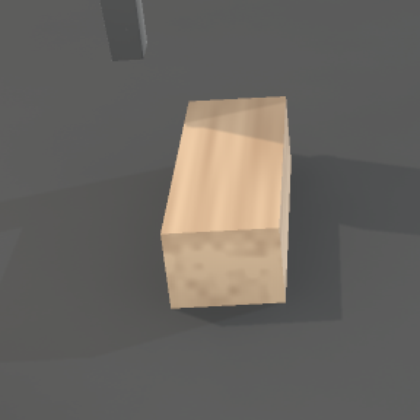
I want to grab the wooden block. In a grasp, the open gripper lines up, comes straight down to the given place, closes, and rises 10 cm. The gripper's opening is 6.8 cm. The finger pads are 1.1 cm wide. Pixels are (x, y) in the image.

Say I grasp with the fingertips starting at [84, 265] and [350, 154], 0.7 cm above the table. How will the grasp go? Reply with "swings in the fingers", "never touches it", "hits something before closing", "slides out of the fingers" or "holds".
holds
